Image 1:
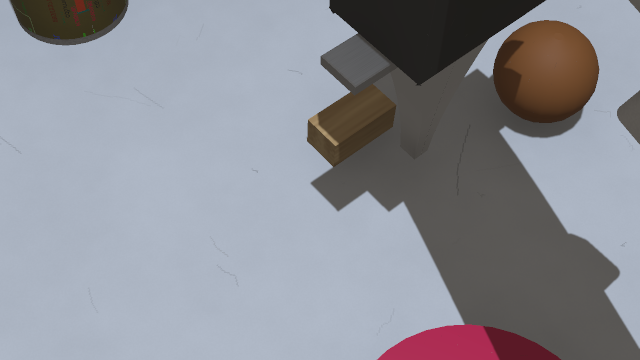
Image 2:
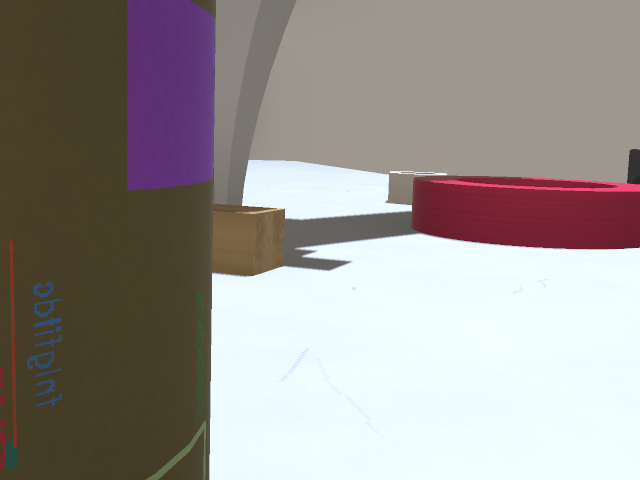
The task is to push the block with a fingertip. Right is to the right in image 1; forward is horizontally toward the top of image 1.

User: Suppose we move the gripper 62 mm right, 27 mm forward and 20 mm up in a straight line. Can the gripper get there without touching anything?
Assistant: No
